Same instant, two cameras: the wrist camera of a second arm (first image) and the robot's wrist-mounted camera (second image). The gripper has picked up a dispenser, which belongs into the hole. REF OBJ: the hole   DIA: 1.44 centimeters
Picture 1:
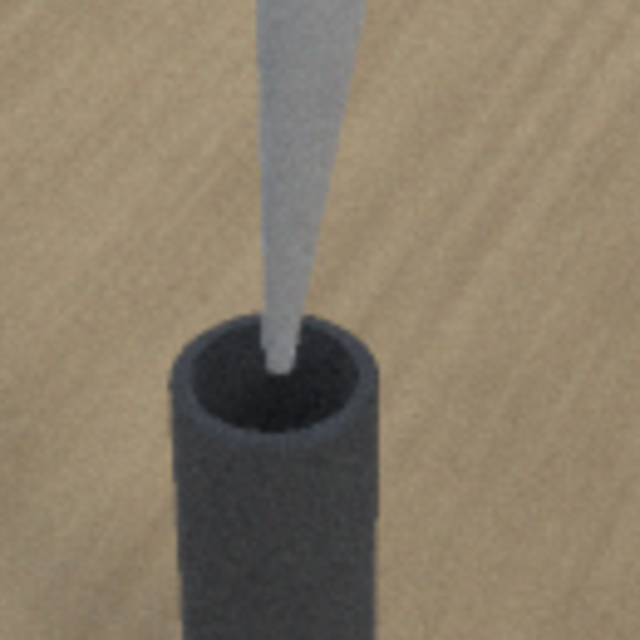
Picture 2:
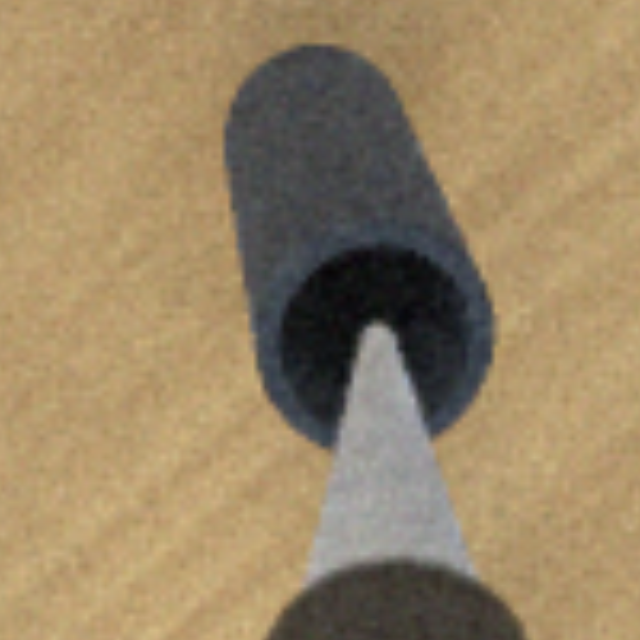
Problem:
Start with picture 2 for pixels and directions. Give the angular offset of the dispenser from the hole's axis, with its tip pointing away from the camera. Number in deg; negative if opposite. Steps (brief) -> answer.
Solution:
If it were straight, the dispenser would be seen about 20° from end-on
It's seen about 19° from end-on
Its tail end leans 20 - 19 = 1° closer to the camera, so its tip points farther from the camera
So: 1
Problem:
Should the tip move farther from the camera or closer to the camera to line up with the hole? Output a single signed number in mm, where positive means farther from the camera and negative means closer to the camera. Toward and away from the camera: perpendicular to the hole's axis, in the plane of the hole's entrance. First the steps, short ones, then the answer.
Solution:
Picture 2: tip at [377, 340], hole at [375, 343]
Picture 1: tip at [278, 364], hole at [274, 375]
Let g be the gap along the axis, d the offset away from picture 2's camera, and s the offset to the right in picture 2
s ≈ 0.2 mm
In picture 2 it looks -0.2 mm out along the axis: 0.35 g + 0.94 d = -0.2
In picture 1 it looks 0.9 mm out along the axis: 0.76 g + 0.5 d - 0.42 s = 0.9
Solving: g = 1.9 mm, d = -0.9 mm
So: 0.9
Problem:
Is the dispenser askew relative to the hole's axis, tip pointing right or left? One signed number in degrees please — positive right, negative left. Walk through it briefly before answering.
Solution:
Tip at [377, 340]
30 mm back along its center line: [386, 508]
If it were straight, that would be at [430, 510]
The difference has a component of 41.3 px left
At about 16.61 px/mm, that's 41.3 / 16.61 = 2.5 mm
Its tail end leans asin(2.5 / 30) = 5° that way, so its tip points right
So: 5
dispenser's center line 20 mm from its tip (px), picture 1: [296, 165]
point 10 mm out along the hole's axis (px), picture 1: [272, 281]
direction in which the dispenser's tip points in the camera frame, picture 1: [-0.09, 0.87, 0.48]
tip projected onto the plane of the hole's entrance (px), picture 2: [375, 331]
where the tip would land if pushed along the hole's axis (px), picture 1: [278, 381]
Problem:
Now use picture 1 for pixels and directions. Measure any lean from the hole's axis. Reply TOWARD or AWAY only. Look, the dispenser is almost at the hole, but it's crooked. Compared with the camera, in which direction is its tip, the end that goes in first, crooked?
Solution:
TOWARD
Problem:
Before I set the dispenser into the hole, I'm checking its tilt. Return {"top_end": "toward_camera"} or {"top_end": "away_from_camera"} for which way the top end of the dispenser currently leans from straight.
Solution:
{"top_end": "away_from_camera"}
